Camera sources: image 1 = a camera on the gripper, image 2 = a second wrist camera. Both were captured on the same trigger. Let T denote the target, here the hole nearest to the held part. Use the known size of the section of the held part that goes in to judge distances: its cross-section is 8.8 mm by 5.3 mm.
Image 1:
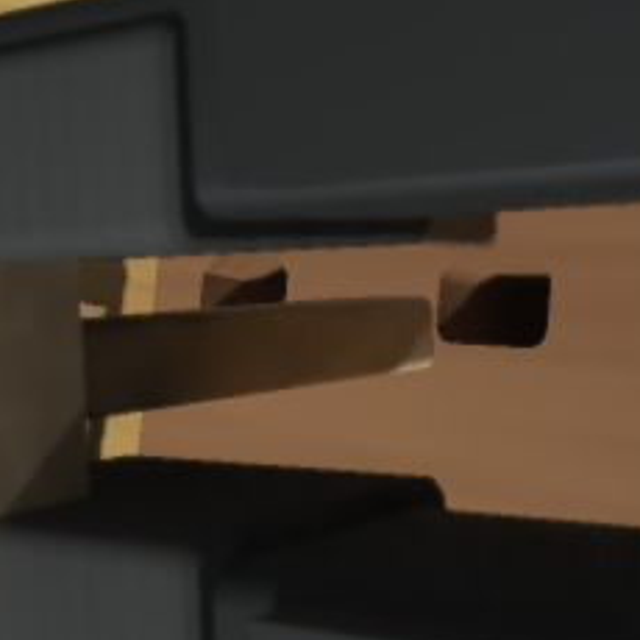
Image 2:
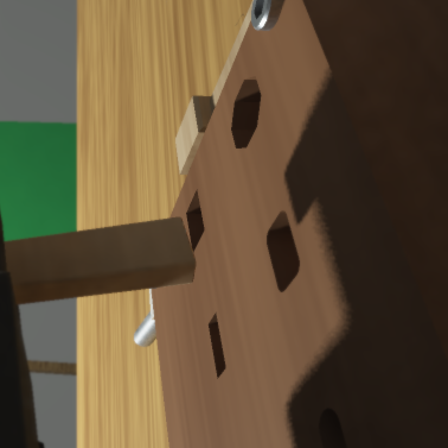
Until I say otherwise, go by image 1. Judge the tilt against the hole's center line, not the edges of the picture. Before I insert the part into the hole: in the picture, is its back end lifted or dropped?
Dropped
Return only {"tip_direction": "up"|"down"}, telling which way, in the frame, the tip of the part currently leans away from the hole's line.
{"tip_direction": "up"}
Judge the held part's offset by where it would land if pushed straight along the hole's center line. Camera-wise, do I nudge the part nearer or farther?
nearer
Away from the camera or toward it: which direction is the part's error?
Away from the camera.
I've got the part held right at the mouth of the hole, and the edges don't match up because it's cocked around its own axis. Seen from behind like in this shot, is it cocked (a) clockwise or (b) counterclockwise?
b
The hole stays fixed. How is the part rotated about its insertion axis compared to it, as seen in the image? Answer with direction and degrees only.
counterclockwise 3 degrees
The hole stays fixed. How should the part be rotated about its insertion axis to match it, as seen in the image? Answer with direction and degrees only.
clockwise 3 degrees
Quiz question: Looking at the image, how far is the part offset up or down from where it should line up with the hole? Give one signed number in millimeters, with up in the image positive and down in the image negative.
-4 mm
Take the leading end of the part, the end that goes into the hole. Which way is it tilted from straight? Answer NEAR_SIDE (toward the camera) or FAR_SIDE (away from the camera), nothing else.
FAR_SIDE
